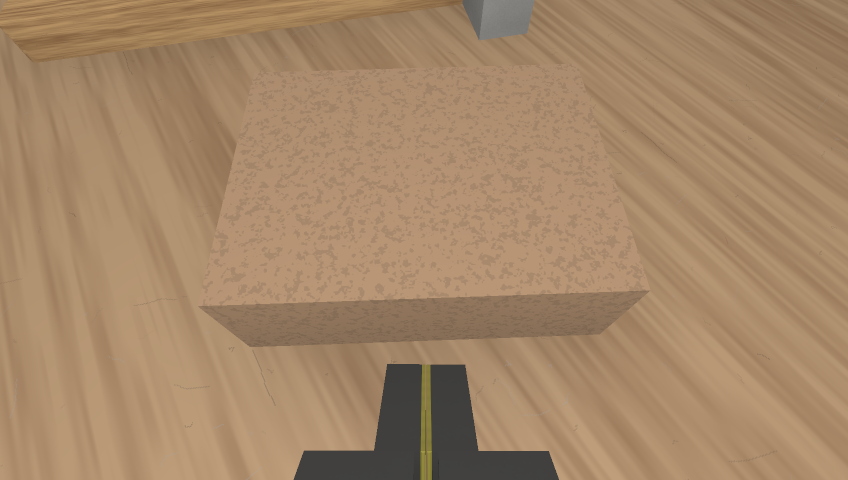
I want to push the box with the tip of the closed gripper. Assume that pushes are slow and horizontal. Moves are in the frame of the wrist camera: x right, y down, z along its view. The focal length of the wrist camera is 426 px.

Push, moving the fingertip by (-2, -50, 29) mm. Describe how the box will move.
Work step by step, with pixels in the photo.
The push goes from (426, 397) to (419, 195).
In the photo, it goes mostly up.
The center of mass is at (420, 199). Projected to the push's height, it's at (420, 176).
The push's line passes through the center of mass.
Pushing up, through the center of mass, slides it with almost no turn.
Answer: It slides along with almost no turn.
